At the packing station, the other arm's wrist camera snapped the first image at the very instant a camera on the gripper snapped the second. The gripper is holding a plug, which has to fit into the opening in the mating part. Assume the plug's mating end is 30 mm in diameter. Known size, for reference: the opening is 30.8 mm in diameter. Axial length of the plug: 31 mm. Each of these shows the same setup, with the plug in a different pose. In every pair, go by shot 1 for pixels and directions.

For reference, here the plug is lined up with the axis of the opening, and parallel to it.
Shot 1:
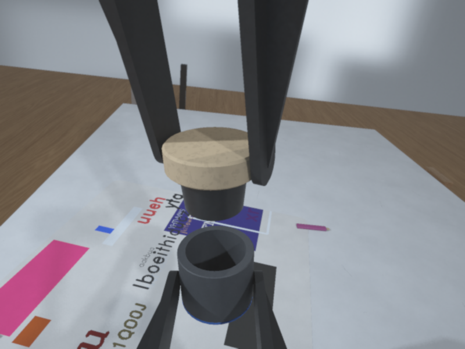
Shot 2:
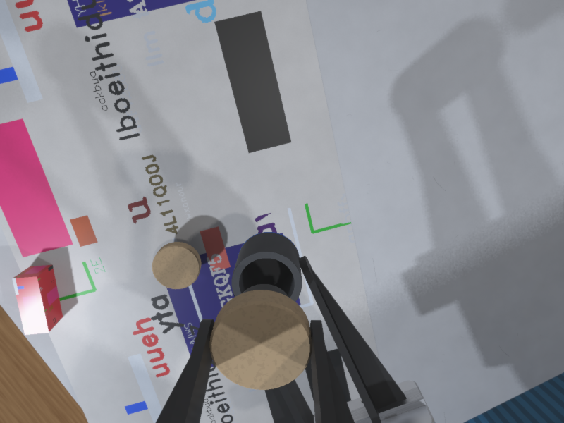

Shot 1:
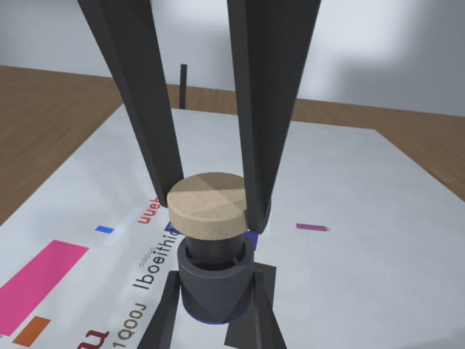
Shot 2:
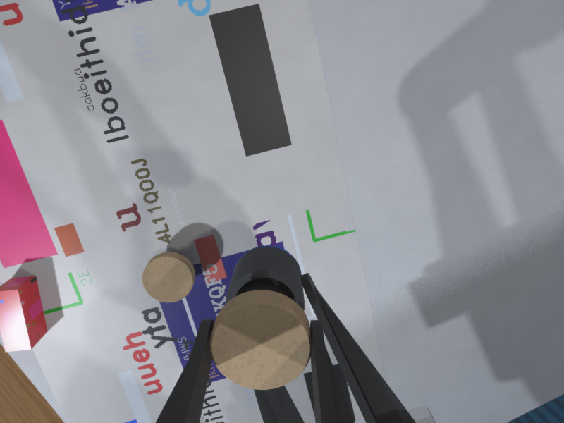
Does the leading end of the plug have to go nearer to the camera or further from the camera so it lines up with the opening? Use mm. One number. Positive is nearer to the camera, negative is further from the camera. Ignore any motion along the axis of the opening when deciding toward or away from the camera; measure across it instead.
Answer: 0.0
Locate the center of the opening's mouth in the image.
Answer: (215,248)
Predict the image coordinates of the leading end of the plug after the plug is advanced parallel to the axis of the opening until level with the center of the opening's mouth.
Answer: (215,248)

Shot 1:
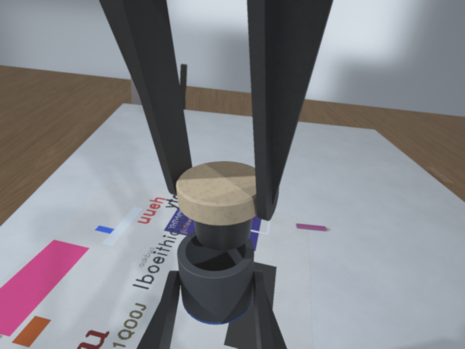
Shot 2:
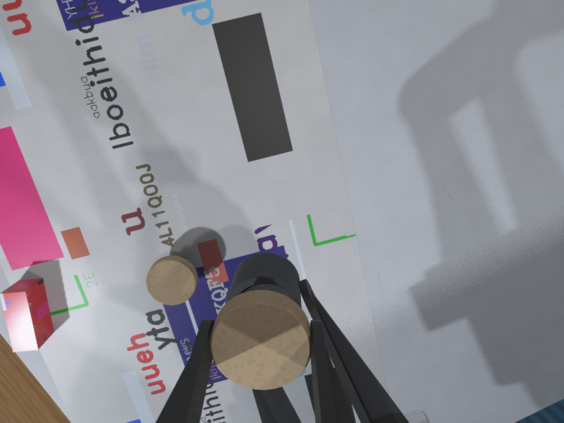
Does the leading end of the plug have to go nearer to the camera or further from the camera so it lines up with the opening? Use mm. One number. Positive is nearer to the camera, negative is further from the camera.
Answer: +3.9
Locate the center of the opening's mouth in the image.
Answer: (215,248)
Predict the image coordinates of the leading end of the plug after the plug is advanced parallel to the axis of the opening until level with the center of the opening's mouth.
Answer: (223,243)

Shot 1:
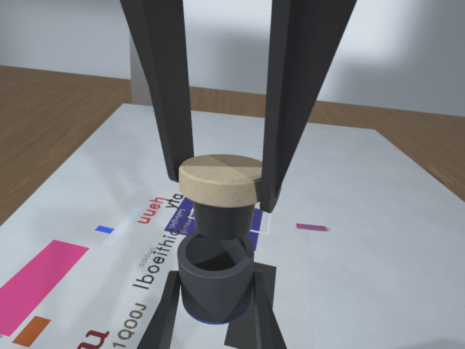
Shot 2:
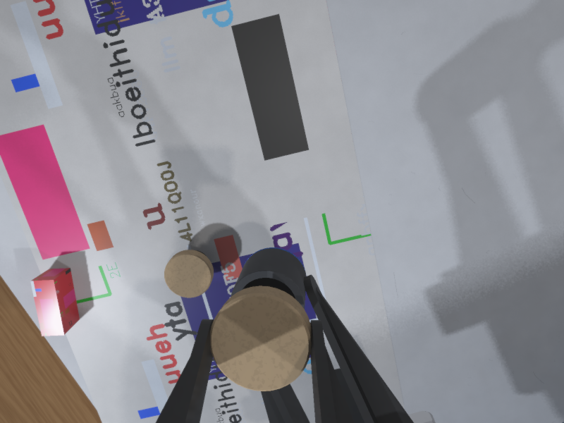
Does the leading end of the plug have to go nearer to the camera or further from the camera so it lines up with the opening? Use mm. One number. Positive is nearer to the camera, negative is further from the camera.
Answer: +0.7
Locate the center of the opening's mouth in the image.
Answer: (215,248)
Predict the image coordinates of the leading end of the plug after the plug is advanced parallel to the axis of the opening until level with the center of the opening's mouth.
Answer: (223,247)

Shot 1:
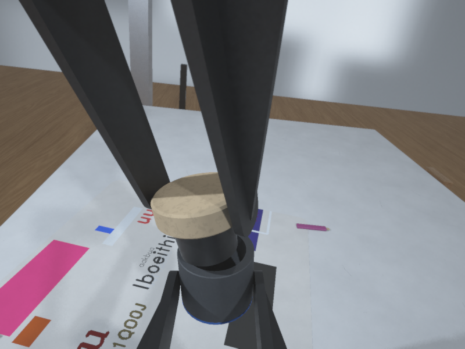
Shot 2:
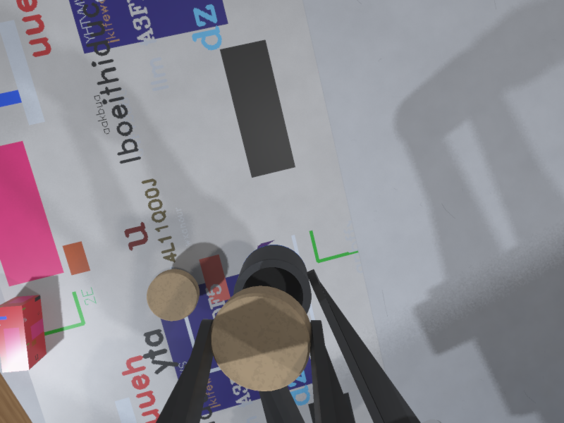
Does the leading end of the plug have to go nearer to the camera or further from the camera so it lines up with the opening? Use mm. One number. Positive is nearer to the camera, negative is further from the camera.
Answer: -5.9
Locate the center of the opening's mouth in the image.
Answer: (215,248)
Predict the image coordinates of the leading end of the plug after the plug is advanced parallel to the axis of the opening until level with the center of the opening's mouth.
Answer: (209,257)

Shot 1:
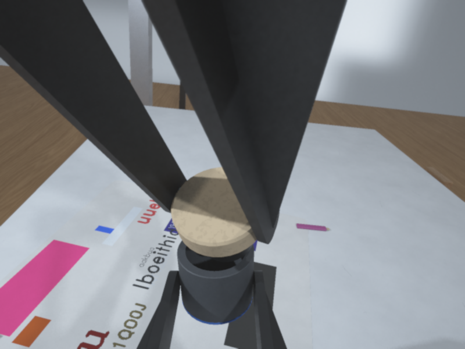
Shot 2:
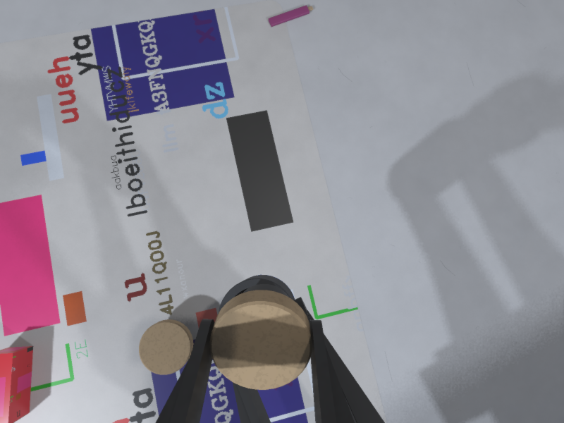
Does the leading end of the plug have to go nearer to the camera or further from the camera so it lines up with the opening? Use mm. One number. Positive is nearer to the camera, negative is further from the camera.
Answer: +2.6
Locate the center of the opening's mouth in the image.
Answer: (215,248)
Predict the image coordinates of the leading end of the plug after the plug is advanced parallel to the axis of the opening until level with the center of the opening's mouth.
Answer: (227,244)
